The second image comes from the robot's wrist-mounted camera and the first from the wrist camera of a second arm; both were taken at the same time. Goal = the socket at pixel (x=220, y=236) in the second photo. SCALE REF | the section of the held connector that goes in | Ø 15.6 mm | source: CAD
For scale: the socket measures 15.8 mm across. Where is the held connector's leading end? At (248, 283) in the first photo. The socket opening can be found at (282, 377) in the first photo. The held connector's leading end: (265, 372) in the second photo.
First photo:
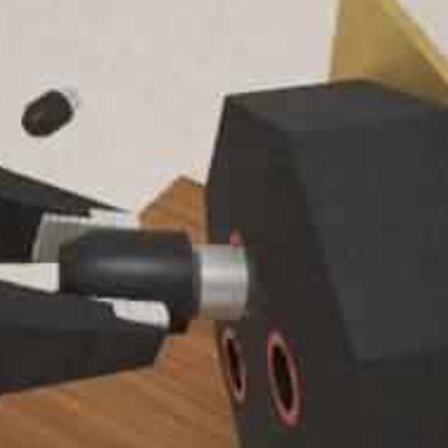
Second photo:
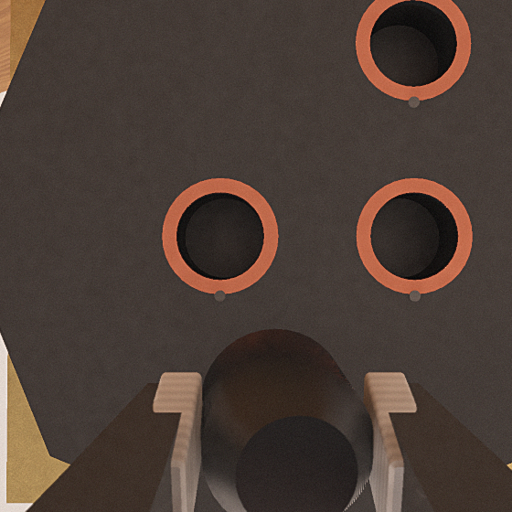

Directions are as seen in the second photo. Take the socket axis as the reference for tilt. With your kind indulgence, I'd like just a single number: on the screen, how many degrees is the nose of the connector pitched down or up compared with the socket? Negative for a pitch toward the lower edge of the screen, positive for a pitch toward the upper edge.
+8°
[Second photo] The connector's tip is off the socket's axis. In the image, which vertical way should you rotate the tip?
Down
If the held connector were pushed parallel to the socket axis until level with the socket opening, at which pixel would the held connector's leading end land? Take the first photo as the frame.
(279, 278)
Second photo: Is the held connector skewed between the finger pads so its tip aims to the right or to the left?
left
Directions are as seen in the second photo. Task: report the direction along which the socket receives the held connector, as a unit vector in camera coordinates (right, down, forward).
[0.00, 0.02, 1.00]
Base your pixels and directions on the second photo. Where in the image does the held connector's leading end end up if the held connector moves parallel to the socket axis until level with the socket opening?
(265, 365)
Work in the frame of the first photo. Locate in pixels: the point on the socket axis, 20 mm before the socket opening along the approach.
(195, 393)
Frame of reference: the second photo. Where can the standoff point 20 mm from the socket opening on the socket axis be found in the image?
(211, 232)
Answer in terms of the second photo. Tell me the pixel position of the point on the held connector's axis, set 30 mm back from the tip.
(287, 442)
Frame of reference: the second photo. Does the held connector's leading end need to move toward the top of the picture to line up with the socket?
yes
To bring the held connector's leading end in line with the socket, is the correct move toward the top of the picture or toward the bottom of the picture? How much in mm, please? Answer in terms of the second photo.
up, 23.3 mm
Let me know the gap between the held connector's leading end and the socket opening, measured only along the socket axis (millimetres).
6.9 mm
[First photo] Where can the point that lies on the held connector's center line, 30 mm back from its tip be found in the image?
(105, 281)
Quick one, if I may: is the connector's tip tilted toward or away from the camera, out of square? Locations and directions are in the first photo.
Away
